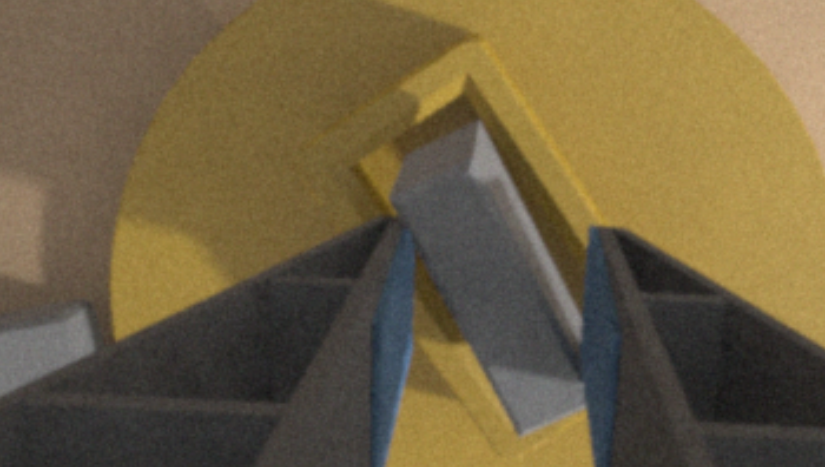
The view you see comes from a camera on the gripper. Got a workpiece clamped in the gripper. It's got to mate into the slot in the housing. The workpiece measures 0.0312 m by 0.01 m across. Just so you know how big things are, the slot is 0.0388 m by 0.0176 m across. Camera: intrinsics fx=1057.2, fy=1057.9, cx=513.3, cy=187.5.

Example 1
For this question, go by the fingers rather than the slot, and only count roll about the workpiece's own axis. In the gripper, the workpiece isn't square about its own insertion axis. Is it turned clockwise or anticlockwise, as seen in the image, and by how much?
anticlockwise, 29°
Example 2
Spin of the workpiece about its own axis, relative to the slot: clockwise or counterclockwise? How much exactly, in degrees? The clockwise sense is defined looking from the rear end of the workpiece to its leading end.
7 deg clockwise
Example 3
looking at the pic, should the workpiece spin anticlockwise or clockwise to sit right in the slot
anticlockwise
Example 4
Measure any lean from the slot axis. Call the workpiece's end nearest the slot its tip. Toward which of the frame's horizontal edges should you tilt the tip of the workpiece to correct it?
Toward the bottom edge
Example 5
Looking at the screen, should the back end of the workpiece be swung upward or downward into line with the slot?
upward
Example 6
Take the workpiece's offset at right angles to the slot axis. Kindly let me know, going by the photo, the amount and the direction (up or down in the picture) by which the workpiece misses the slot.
Up, 2 mm
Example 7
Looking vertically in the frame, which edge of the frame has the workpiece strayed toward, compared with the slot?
The top edge
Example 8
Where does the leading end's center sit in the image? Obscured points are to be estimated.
(500, 244)
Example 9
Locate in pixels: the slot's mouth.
(491, 257)
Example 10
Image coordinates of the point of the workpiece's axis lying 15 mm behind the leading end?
(497, 287)
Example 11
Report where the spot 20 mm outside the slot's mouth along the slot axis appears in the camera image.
(489, 302)
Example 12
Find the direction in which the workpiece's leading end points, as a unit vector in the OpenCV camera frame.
[0.00, -0.27, 0.96]
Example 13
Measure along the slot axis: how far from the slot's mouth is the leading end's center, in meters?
Unclear when looking along the axis: about 0.000 to 0.009 m. A side view would settle it.
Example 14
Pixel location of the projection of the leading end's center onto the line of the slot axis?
(490, 261)
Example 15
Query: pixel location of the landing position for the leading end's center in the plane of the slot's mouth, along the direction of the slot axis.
(500, 240)
